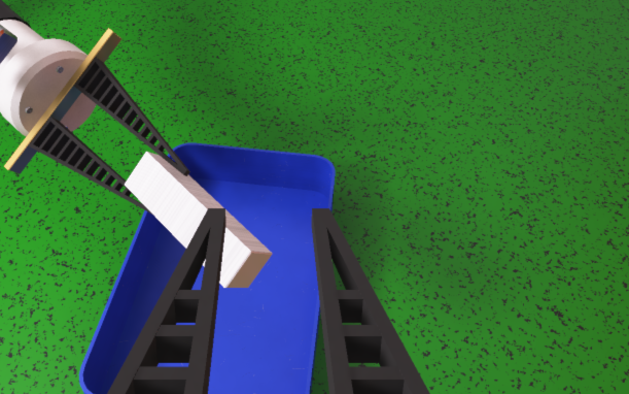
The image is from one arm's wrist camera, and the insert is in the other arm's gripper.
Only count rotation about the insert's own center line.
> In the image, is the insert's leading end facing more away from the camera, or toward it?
toward
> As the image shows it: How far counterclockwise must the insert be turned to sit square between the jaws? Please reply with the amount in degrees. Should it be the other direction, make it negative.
-9
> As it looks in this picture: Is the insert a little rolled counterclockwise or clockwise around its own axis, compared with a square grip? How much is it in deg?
counterclockwise, 9°
